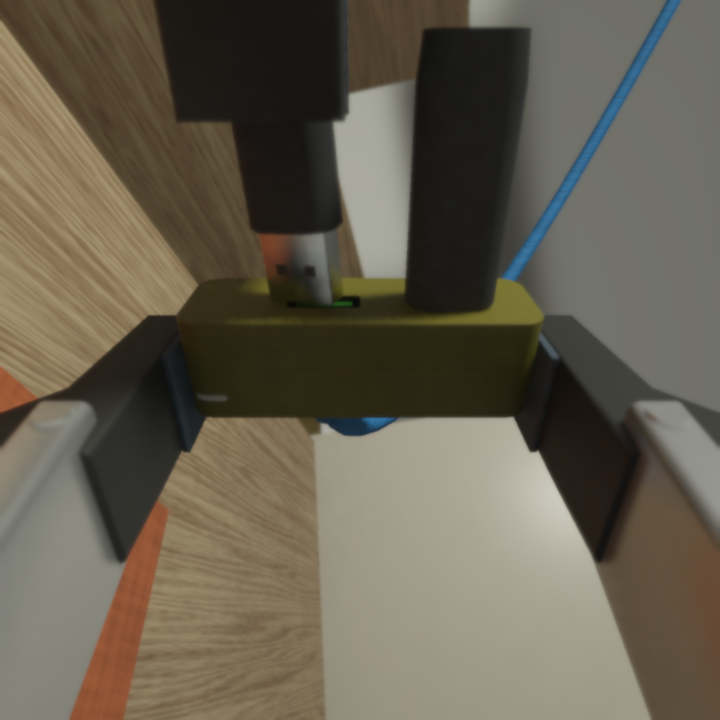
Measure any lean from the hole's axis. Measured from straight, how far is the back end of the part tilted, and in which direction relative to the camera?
3°, away from the camera

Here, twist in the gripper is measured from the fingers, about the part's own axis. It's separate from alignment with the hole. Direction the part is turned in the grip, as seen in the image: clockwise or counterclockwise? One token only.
clockwise

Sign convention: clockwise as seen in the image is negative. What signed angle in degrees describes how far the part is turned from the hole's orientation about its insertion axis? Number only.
-22

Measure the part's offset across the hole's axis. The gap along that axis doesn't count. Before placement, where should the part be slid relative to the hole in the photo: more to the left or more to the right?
It should be slid more to the right.

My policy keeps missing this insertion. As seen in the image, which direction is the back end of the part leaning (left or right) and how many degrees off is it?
Left, 4 degrees
